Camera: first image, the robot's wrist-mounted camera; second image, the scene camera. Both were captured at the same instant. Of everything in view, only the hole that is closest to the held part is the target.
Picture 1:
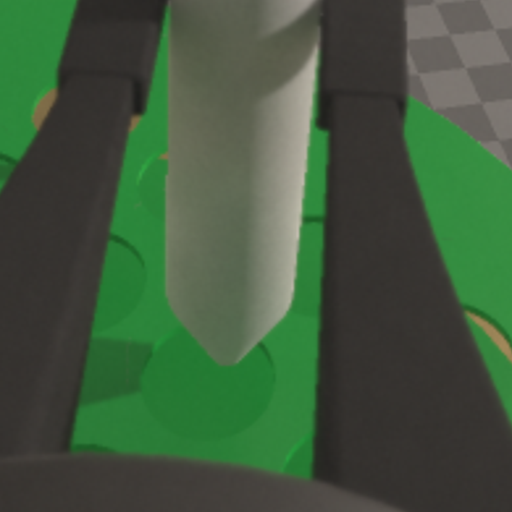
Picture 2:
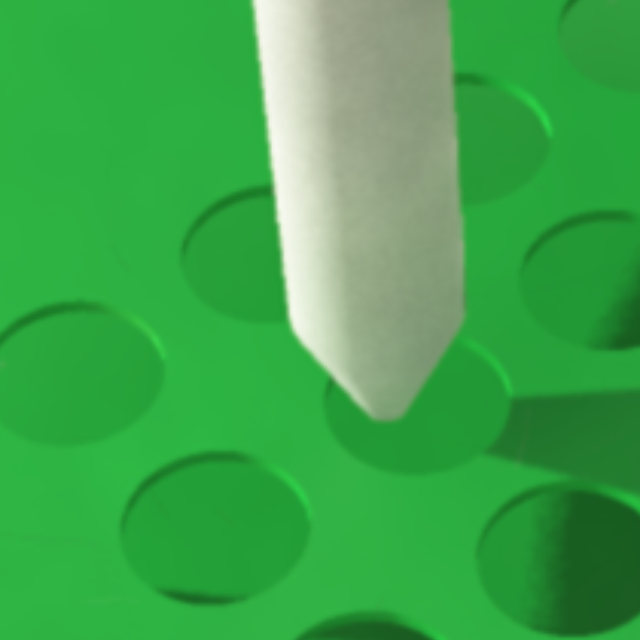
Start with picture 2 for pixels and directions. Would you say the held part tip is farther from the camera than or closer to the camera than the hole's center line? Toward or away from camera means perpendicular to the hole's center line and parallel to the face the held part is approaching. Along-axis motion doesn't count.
closer
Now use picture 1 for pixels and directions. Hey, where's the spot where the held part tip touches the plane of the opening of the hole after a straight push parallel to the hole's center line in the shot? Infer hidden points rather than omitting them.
(226,360)
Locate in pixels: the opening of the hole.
(208,377)
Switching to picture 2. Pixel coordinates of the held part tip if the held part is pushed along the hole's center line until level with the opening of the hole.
(387,416)
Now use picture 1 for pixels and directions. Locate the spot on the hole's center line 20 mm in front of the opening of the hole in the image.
(210,299)
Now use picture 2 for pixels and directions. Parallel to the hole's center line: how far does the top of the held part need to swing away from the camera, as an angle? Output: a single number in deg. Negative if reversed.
-1
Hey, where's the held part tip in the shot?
(386,404)
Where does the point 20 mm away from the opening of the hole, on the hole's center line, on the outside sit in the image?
(409,289)
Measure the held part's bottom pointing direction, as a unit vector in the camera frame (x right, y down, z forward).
[0.05, 0.62, 0.78]
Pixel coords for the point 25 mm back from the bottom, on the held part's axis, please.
(374,260)
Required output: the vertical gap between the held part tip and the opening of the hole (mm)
2.3
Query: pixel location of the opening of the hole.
(417,400)
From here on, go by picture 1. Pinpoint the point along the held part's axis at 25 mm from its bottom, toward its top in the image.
(231,254)
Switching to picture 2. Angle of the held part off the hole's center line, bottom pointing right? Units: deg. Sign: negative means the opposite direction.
0
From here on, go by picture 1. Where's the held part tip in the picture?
(226,352)
